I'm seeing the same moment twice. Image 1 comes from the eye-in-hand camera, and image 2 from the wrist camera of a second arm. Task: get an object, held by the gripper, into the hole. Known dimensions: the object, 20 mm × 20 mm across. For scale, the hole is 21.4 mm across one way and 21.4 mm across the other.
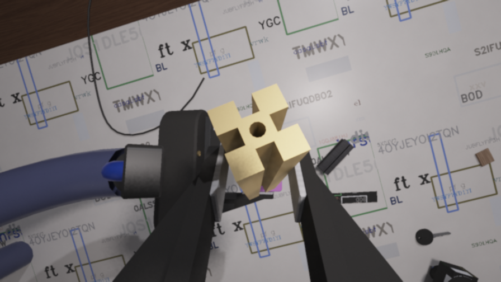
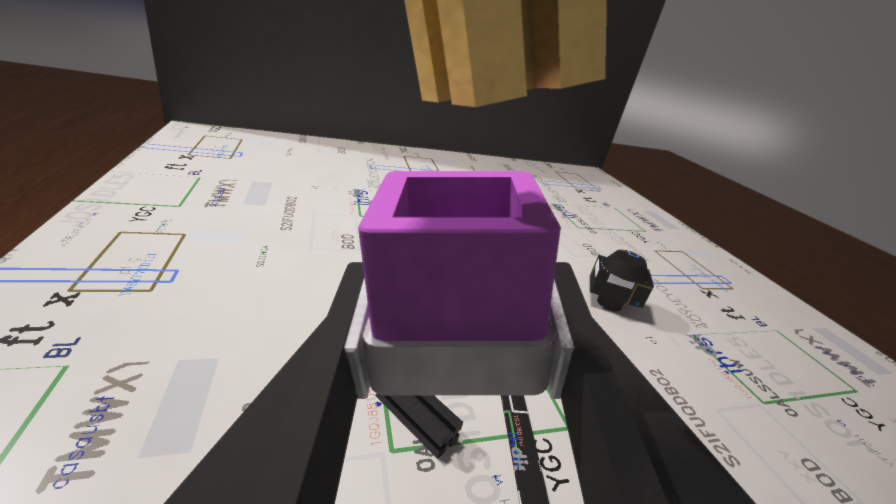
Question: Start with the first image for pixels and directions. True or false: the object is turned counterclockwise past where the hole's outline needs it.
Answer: True
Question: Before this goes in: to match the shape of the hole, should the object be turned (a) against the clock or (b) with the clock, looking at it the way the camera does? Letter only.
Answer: b
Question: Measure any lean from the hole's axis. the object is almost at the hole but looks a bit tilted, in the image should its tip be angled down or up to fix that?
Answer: its tip should be angled up.
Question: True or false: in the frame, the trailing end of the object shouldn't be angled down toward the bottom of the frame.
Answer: False
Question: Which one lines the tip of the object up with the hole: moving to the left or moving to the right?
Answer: right
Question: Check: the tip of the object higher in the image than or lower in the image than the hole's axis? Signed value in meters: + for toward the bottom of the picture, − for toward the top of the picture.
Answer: 0.0069
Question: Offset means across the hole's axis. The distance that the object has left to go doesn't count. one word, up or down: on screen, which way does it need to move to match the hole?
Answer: up
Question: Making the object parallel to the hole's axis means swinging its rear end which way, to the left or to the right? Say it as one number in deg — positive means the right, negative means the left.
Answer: -1
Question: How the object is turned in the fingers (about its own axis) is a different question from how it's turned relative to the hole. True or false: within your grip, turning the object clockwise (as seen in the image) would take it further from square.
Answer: False
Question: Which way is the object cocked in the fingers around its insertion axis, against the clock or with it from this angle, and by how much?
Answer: Against the clock, 24°
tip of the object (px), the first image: (256, 181)
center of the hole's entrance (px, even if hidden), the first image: (262, 172)
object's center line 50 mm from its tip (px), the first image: (256, 170)
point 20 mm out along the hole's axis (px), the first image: (263, 172)
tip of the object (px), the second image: (505, 90)
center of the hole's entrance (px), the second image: (459, 194)
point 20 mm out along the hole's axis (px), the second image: (459, 74)
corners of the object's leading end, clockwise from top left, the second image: (422, 100), (526, 79), (605, 78), (475, 107)
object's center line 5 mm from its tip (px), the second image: (502, 53)
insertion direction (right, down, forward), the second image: [0.00, 0.88, 0.47]
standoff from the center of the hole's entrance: 0.0182 m
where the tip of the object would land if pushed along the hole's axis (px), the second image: (499, 204)
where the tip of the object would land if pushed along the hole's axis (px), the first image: (256, 180)
